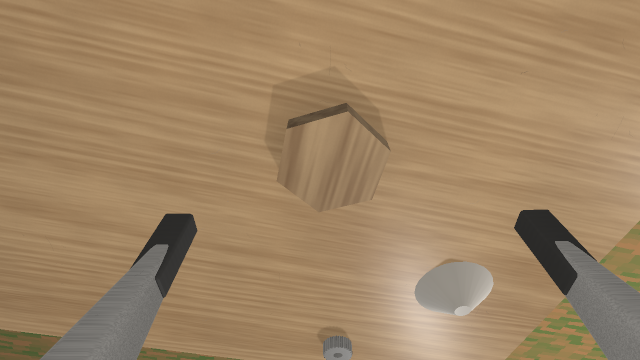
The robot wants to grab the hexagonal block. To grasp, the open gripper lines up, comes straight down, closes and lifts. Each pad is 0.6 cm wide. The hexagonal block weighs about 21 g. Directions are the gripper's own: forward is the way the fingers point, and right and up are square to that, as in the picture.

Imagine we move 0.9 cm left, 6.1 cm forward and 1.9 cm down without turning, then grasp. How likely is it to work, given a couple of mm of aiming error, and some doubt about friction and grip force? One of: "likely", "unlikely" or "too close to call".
unlikely
